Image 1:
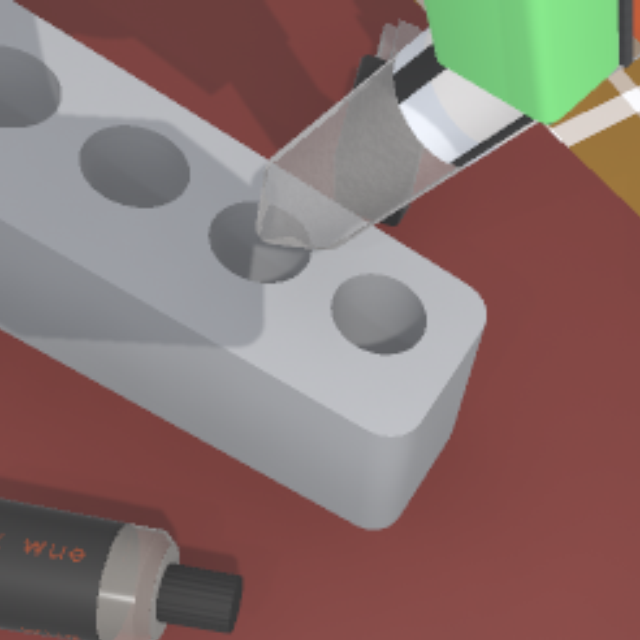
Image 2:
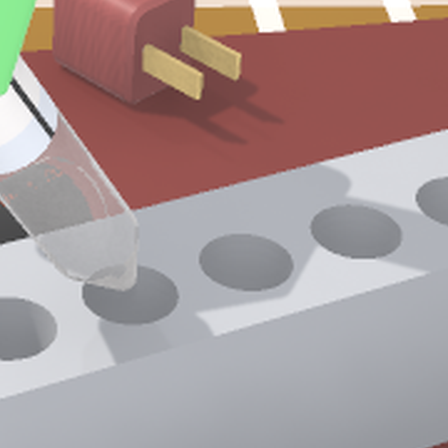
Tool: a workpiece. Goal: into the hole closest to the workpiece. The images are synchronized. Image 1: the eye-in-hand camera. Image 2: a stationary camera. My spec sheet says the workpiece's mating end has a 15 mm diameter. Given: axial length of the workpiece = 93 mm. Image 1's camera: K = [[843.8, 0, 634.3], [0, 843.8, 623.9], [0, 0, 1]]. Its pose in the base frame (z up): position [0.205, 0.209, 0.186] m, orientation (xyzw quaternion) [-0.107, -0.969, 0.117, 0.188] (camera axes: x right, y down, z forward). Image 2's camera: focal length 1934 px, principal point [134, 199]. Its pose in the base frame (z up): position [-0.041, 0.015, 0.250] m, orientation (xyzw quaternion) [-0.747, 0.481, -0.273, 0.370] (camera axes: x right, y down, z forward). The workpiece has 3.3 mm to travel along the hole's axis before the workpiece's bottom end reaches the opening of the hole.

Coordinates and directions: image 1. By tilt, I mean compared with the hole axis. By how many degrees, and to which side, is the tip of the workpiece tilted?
30° to the left
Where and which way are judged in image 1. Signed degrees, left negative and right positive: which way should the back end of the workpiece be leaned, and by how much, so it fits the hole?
-30°
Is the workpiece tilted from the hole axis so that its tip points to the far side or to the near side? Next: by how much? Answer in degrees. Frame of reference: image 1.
Far side, 13°
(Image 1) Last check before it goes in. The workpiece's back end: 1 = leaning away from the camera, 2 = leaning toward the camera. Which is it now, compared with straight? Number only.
2
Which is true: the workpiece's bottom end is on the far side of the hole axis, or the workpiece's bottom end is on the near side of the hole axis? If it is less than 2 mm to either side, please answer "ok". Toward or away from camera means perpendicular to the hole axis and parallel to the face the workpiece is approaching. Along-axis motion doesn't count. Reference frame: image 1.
ok
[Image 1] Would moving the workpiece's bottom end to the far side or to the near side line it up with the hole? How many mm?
Far side, 0.5 mm
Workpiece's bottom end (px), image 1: [266, 232]
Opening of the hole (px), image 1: [261, 242]
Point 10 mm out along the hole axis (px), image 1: [257, 199]
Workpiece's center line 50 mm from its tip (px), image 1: [459, 93]
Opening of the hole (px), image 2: [130, 294]
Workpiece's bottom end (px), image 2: [125, 280]
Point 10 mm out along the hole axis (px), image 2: [133, 245]
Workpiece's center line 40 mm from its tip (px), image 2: [26, 152]
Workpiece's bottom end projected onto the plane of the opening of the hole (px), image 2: [124, 296]
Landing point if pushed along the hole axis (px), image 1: [267, 245]
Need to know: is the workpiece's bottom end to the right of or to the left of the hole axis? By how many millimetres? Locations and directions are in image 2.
Left, 0.9 mm
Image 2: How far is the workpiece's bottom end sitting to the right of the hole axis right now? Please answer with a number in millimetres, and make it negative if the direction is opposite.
-0.9
